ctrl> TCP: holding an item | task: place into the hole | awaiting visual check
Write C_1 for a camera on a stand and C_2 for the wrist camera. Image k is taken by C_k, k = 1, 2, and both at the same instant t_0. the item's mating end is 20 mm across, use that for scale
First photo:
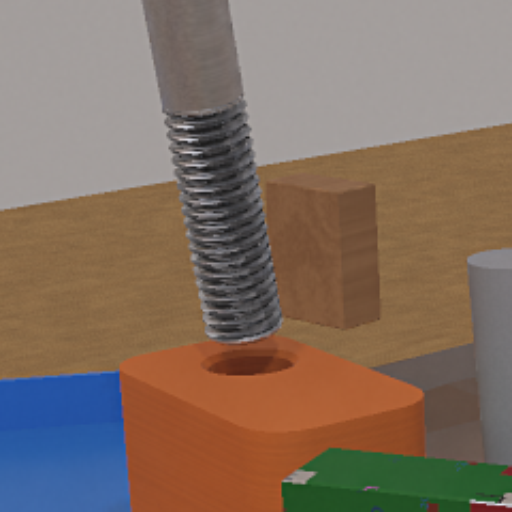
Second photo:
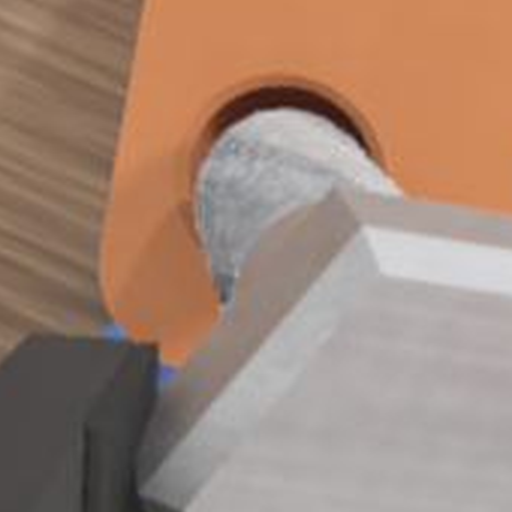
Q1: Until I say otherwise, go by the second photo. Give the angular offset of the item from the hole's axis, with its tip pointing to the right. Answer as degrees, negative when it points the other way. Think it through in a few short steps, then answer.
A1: Tip at (282, 196)
50 mm back along its center line: (333, 288)
If it were straight, that would be at (219, 331)
The difference has a component of 113.4 px to the right
At about 11.63 px/mm, that's 113.4 / 11.63 = 9.8 mm
Its back end leans asin(9.8 / 50) = 11° that way, so its tip points to the left
So: -11
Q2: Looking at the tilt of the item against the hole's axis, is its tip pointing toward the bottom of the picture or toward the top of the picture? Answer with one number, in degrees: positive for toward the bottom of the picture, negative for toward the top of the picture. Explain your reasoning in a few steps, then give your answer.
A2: Tip at (282, 196)
50 mm back along its center line: (333, 288)
If it were straight, that would be at (219, 331)
The difference has a component of 40.0 px toward the top of the picture
At about 11.37 px/mm, that's 40.0 / 11.37 = 3.5 mm
Its back end leans asin(3.5 / 50) = 4° that way, so its tip points toward the bottom of the picture
So: 4
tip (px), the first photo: (244, 328)
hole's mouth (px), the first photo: (250, 361)
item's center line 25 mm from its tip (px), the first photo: (227, 236)
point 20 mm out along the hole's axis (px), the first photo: (245, 283)
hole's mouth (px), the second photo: (279, 179)
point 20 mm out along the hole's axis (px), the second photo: (258, 222)
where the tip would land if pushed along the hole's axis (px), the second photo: (290, 178)
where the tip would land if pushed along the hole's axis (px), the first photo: (246, 362)
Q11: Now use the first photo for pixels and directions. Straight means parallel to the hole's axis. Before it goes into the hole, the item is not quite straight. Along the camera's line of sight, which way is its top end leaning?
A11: Toward the camera
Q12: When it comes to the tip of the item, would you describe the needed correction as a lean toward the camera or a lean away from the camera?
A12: Toward
